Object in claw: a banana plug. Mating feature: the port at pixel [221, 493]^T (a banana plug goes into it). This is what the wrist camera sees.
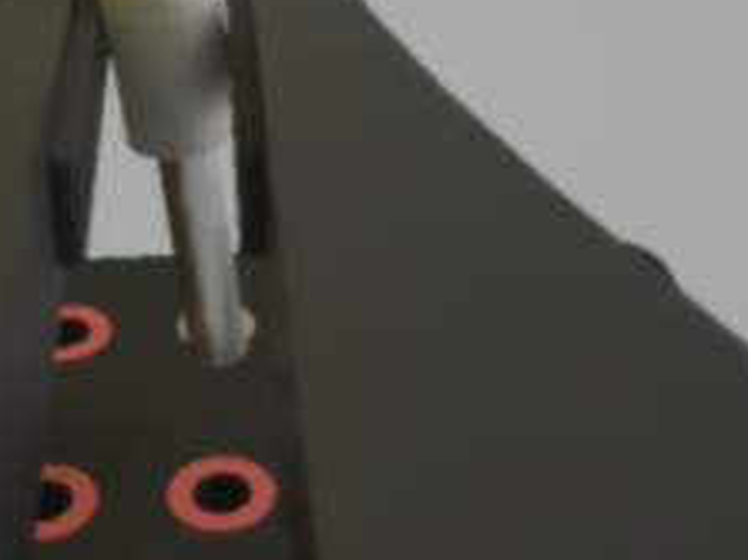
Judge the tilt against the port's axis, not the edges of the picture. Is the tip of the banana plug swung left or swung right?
It's swung right.
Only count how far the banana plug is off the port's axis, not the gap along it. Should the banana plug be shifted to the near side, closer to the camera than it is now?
Yes
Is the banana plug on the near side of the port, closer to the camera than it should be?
No
